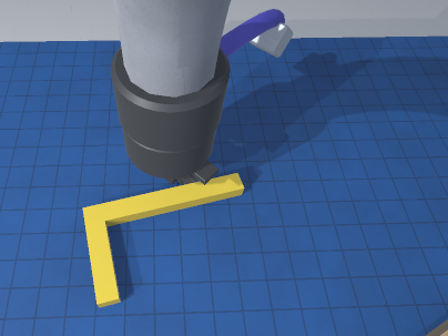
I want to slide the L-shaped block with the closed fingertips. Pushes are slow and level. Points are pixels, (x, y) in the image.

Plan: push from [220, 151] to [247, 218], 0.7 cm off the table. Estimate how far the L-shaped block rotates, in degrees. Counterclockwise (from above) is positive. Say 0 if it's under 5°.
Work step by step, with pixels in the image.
In the image, it goes mostly down.
The center of mass is at [146, 219].
The push's line passes right of the center of mass.
Pushing down, right of the center of mass, turns it clockwise.
Answer: -26
